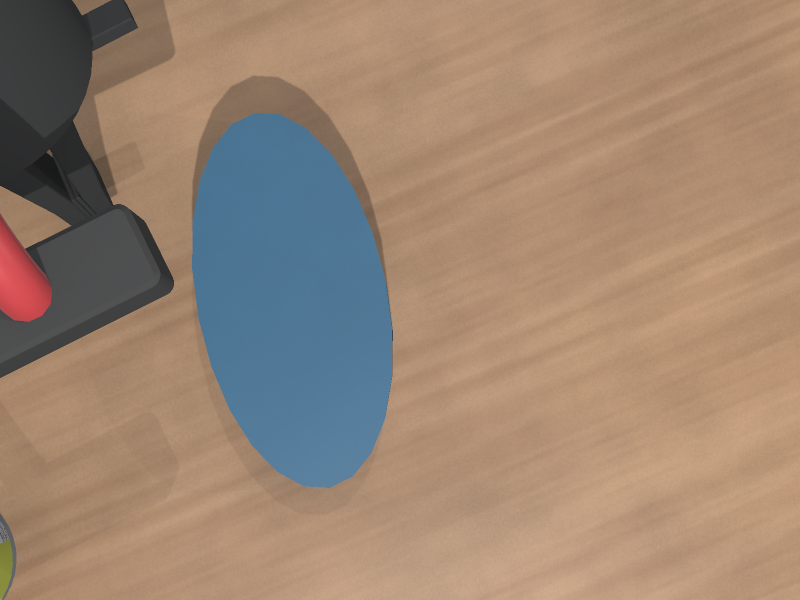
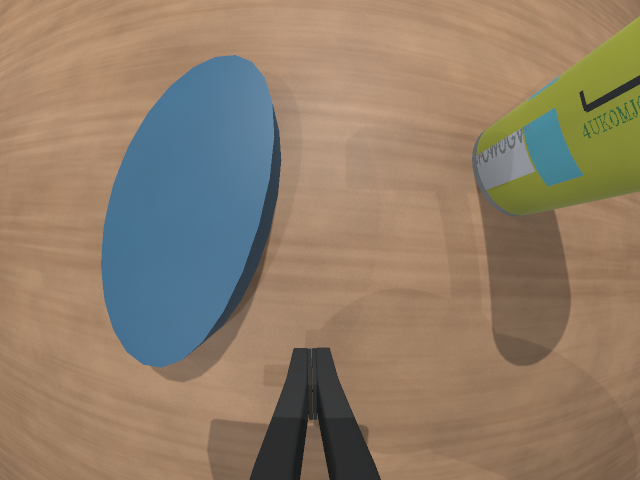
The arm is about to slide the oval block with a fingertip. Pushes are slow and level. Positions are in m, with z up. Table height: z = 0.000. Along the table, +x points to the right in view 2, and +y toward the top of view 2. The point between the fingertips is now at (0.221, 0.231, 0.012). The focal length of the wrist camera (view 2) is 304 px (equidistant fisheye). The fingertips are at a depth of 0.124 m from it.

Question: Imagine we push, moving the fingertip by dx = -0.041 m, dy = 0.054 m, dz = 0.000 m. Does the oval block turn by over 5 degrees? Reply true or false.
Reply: false

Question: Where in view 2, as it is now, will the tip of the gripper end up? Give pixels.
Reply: (217, 242)

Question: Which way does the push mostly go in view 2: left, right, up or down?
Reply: up

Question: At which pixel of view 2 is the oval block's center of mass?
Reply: (191, 208)

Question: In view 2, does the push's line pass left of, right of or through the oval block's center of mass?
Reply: Through it

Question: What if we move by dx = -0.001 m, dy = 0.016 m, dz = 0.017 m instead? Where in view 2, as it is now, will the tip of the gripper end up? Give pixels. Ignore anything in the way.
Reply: (309, 343)

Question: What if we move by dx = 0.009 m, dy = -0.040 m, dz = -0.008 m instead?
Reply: (330, 432)
